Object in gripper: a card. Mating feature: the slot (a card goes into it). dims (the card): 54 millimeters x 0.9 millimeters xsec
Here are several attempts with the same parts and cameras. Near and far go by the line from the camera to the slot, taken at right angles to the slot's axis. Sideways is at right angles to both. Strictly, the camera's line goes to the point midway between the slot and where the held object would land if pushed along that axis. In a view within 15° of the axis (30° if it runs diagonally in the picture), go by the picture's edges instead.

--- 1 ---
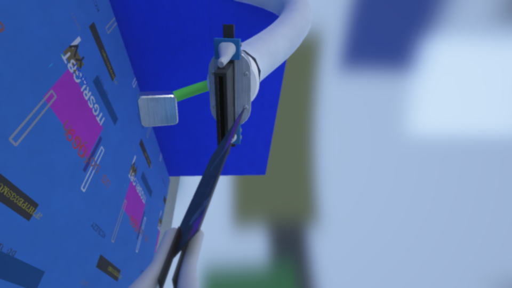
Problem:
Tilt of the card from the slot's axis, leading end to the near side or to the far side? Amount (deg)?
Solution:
near side, 16 deg
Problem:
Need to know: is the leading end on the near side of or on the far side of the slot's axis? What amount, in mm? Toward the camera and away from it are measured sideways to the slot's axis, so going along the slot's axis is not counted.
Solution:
far side, 9 mm
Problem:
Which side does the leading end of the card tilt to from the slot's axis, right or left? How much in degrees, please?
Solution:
right, 5 deg
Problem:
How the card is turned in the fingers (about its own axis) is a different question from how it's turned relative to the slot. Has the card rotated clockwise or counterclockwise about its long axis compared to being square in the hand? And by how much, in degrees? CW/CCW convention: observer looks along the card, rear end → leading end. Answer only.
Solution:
clockwise, 29 deg
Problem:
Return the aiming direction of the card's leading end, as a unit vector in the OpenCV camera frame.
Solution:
[0.15, -0.62, 0.77]

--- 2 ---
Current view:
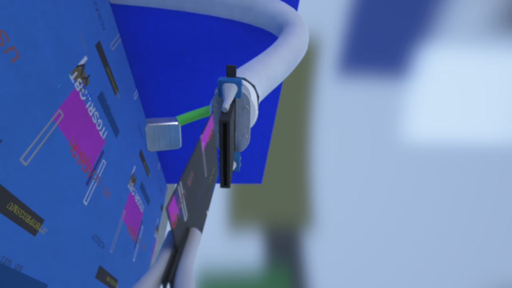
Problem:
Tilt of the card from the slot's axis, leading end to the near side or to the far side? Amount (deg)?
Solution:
near side, 8 deg
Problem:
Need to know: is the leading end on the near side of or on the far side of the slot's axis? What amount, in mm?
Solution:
near side, 13 mm
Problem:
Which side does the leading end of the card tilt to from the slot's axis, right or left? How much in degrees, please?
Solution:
right, 1 deg
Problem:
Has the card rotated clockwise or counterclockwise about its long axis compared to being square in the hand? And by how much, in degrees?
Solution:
0 deg
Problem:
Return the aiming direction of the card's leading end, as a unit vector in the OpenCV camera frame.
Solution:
[0.04, -0.53, 0.85]

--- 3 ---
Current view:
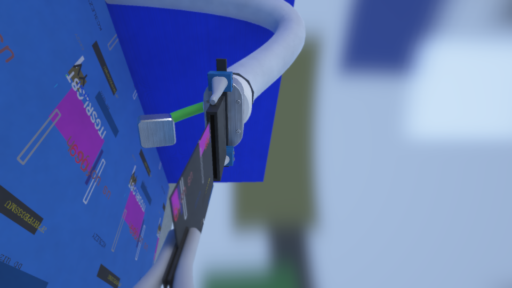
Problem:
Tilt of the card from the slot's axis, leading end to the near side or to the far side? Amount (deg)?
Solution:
0 deg
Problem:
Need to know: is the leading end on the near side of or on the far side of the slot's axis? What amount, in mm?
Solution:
0 mm
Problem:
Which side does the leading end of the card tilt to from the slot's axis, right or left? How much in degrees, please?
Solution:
0 deg
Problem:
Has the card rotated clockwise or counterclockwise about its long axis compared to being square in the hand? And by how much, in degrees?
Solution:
0 deg
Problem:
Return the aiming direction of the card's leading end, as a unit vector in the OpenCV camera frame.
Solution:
[-0.01, -0.42, 0.91]

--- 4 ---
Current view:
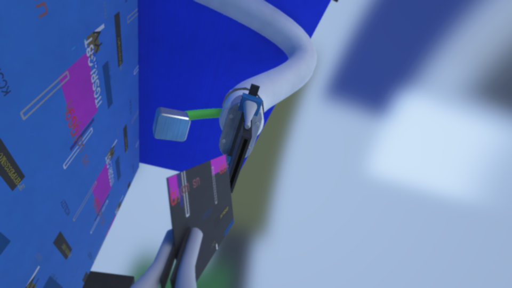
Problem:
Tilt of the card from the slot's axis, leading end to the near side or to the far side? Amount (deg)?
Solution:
far side, 19 deg
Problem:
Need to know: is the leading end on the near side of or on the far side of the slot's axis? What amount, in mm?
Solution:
near side, 1 mm
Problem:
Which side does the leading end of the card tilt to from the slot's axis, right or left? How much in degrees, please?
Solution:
right, 13 deg
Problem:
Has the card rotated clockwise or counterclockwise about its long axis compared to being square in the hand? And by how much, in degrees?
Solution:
counterclockwise, 6 deg
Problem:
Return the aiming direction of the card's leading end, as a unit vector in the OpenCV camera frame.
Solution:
[0.16, -0.07, 0.98]

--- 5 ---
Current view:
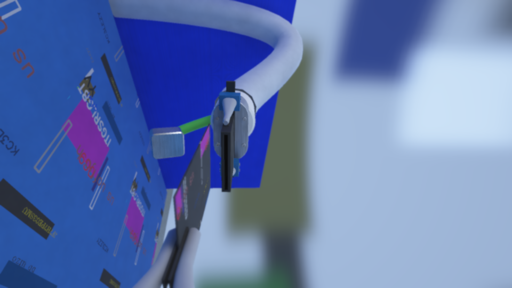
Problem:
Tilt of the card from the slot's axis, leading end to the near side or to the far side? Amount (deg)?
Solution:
0 deg
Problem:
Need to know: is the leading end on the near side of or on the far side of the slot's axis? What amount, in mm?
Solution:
near side, 18 mm
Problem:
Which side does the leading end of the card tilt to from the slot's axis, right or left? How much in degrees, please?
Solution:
0 deg
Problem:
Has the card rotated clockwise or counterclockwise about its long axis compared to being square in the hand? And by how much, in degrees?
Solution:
clockwise, 3 deg
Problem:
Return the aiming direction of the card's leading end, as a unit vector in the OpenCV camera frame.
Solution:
[-0.03, -0.40, 0.92]
